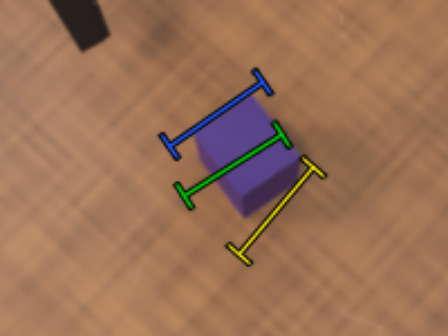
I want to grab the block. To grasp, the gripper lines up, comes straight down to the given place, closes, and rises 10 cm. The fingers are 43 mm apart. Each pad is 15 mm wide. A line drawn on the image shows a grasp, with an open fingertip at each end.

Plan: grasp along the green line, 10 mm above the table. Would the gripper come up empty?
No
